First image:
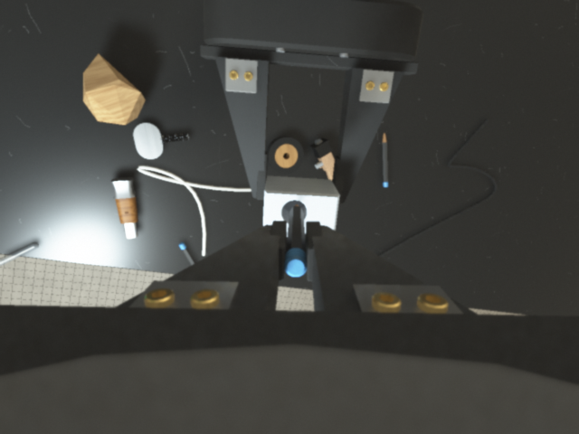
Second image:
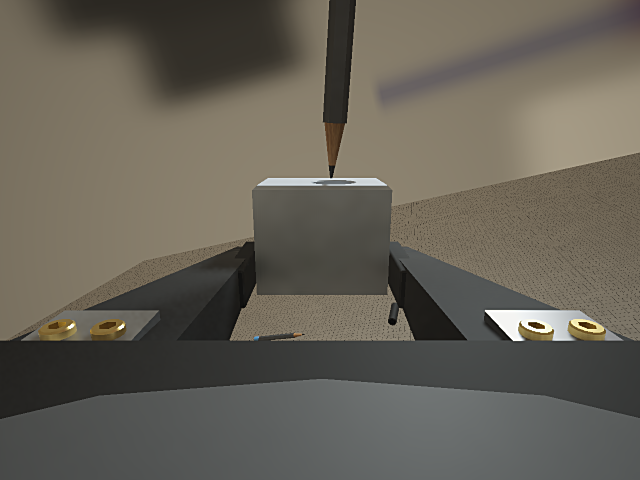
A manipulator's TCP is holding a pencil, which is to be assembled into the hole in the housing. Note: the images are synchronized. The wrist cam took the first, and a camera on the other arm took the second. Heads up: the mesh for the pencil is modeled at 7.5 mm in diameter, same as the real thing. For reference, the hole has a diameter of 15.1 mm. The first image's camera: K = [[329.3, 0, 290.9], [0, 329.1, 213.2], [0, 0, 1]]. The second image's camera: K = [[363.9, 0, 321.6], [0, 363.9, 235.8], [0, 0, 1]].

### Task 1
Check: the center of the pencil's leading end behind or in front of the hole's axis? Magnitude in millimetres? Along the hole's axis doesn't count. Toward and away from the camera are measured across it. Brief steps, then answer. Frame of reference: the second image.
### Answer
The second image: leading end at [331, 178], hole at [333, 182]
The first image: leading end at [296, 204], hole at [294, 212]
Let g be the gap along the axis, d the offset away from the second image's camera, and s the offset to the right in the second image
s ≈ -0.6 mm
In the second image it looks 1.1 mm out along the axis: 0.99 g + 0.1 d = 1.1
In the first image it looks -4.3 mm out along the axis: 0.35 g + 0.92 d - 0.19 s = -4.3
Solving: g = 1.7 mm, d = -5.4 mm
Answer: in front, 5.4 mm
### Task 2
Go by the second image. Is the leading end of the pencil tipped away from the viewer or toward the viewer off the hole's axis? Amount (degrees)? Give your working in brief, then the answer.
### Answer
Leading end at [331, 178]
30 mm back along its center line: [337, 77]
If it were straight, that would be at [331, 78]
The difference has a component of 1.5 px toward the viewer
At about 0.58 px/mm, that's 1.5 / 0.58 = 2.6 mm
Its rear end leans asin(2.6 / 30) = 5° that way, so its leading end points away from the viewer
Answer: away, 5°
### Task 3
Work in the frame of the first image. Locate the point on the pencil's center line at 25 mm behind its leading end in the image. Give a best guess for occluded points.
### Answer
[296, 216]
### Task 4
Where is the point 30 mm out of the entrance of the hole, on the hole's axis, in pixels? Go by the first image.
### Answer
[296, 233]
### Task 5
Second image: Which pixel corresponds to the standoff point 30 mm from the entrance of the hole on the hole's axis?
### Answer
[333, 87]
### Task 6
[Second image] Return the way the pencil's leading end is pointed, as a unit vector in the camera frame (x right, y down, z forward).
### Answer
[-0.06, 0.94, 0.33]
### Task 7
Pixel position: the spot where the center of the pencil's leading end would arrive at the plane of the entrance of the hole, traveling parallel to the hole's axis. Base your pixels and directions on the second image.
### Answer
[331, 183]
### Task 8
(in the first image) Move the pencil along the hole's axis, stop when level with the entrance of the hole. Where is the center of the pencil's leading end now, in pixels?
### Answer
[296, 203]
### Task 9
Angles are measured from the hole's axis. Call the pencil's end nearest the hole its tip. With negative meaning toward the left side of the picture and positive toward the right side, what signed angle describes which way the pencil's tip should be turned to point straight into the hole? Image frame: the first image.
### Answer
-2°
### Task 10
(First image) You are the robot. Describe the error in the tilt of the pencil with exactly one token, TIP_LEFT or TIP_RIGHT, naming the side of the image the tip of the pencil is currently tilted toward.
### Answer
TIP_RIGHT
